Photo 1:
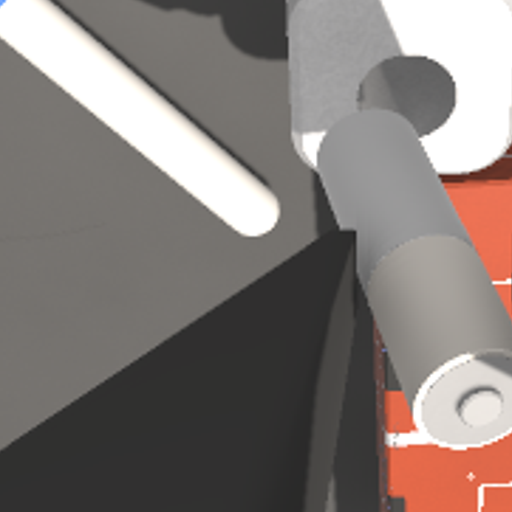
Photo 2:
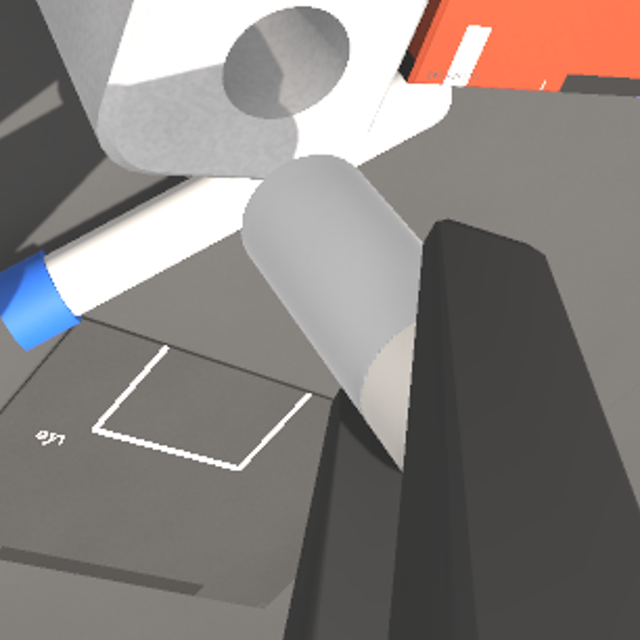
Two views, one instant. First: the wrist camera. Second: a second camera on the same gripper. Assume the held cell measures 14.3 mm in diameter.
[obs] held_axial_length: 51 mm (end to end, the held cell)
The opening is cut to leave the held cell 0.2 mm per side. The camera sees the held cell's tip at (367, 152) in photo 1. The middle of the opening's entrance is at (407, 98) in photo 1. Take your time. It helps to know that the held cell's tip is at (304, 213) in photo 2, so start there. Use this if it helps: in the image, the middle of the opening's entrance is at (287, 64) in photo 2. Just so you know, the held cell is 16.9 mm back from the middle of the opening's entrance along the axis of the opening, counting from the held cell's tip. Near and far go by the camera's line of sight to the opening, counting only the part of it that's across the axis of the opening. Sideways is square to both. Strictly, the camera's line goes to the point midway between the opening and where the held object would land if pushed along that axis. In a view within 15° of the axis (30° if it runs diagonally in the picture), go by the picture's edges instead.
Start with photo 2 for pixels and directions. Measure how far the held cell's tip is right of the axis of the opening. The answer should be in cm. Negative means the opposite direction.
-0.63
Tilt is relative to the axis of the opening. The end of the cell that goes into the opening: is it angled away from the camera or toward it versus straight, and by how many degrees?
Away from the camera, 8°
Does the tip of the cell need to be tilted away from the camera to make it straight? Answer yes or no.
no
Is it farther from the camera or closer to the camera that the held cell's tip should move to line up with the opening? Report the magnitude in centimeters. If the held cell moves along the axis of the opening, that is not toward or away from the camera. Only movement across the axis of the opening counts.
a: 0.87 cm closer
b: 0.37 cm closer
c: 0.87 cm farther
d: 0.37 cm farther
b
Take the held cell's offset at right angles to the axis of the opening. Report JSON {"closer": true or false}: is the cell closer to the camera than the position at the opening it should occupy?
{"closer": false}
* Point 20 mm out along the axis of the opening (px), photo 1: (420, 176)
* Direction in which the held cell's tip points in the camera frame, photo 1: [-0.28, -0.58, 0.77]
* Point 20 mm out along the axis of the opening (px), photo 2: (356, 180)
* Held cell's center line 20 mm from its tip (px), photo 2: (389, 320)
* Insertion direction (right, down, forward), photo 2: [-0.37, -0.67, 0.64]
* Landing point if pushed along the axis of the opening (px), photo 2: (249, 114)
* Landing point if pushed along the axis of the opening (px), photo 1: (359, 87)
